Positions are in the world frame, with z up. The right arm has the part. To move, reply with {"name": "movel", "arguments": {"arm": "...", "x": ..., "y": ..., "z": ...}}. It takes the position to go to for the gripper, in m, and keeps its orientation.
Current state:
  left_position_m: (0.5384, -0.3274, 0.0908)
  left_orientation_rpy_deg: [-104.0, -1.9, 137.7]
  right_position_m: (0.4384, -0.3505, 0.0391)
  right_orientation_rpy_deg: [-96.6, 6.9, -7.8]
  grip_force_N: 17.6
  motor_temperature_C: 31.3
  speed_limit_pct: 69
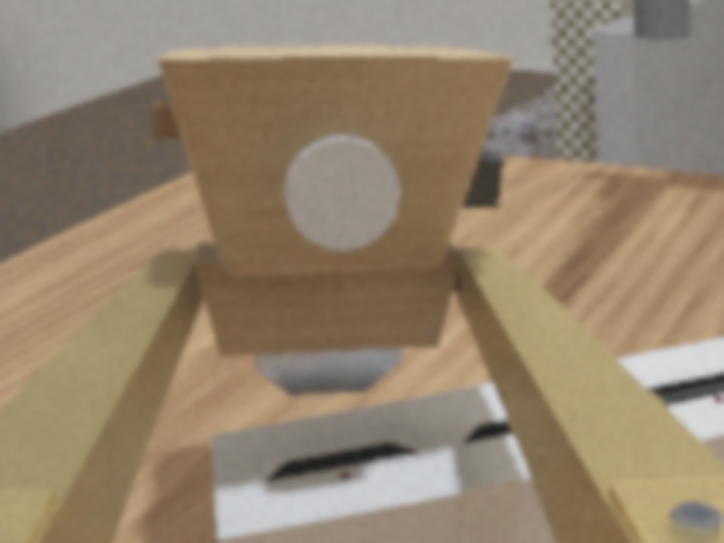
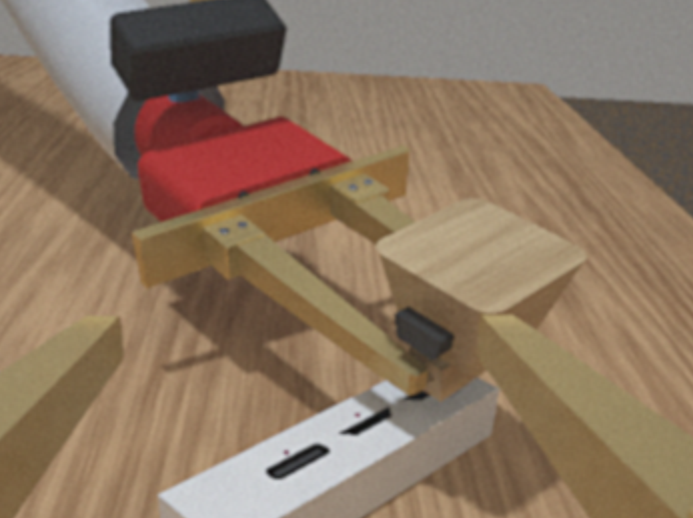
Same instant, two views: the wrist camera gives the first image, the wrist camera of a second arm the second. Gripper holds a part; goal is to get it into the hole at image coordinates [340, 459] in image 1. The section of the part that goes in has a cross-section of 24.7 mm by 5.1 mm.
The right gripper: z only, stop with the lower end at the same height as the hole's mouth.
{"name": "movel", "arguments": {"arm": "right", "x": 0.4384, "y": -0.3505, "z": 0.0330}}

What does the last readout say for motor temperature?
31.3 C

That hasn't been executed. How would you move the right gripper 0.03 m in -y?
{"name": "movel", "arguments": {"arm": "right", "x": 0.4384, "y": -0.3805, "z": 0.0391}}
